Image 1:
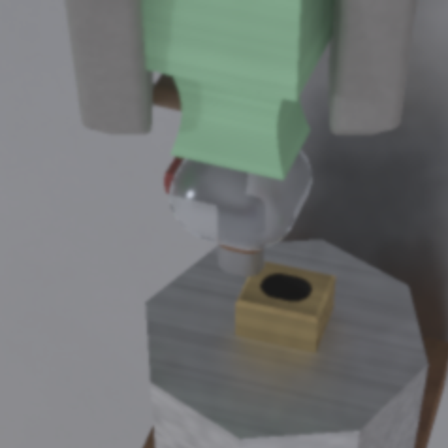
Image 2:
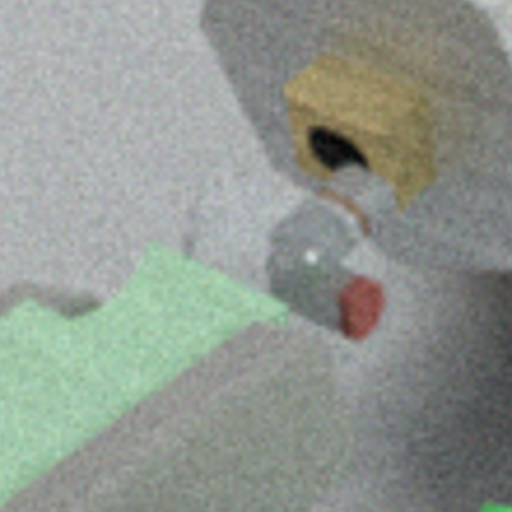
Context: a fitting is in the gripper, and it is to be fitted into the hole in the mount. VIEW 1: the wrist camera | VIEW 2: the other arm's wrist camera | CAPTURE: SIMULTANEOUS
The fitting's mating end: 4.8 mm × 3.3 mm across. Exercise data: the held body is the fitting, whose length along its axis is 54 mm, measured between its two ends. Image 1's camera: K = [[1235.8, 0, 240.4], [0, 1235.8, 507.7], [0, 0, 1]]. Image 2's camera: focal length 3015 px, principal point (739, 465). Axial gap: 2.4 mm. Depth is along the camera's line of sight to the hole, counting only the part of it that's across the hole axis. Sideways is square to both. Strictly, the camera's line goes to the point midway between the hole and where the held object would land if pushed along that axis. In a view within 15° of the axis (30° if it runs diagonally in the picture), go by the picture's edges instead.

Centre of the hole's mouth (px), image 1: (286, 287)
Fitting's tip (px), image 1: (241, 264)
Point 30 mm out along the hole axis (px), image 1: (296, 21)
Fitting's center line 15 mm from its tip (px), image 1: (241, 141)
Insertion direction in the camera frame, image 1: [0.00, 0.61, 0.79]
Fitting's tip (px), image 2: (370, 188)
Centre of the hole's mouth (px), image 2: (338, 153)
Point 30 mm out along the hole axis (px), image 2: (37, 416)
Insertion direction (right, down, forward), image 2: [0.55, -0.61, 0.58]
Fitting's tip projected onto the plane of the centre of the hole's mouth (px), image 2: (391, 169)
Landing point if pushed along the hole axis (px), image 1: (241, 282)
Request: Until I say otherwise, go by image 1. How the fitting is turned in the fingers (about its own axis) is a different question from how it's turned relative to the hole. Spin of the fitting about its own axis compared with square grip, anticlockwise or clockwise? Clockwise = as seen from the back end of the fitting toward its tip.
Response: Clockwise
